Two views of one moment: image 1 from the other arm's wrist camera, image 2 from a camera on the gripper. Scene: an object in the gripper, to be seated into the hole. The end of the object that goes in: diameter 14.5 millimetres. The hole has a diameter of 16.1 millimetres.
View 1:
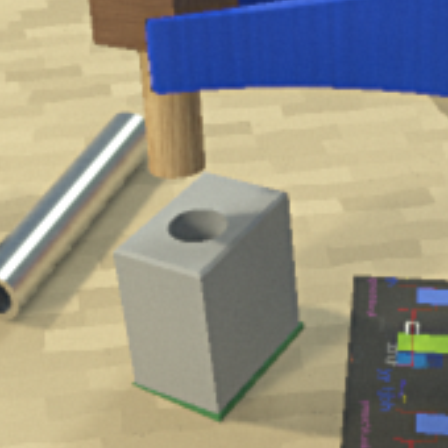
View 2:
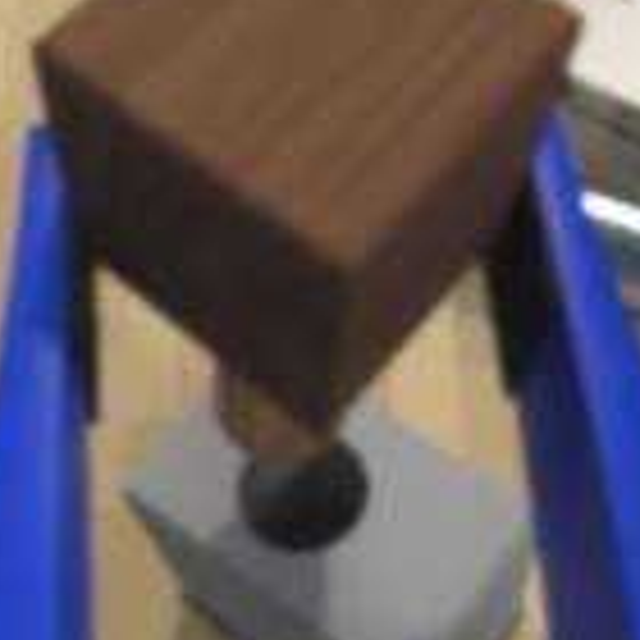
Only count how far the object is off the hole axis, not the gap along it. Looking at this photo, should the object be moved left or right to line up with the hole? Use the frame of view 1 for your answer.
It should be moved right.
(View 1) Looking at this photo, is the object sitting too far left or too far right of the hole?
It's sitting too far left.
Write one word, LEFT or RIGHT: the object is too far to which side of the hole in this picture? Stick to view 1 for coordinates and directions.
LEFT
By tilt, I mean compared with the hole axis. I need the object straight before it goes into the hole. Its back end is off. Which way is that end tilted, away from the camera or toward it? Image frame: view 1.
Away from the camera.
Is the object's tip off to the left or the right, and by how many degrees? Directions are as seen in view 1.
The left, 3°
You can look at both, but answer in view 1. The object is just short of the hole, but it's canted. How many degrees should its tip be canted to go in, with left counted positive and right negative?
-3°
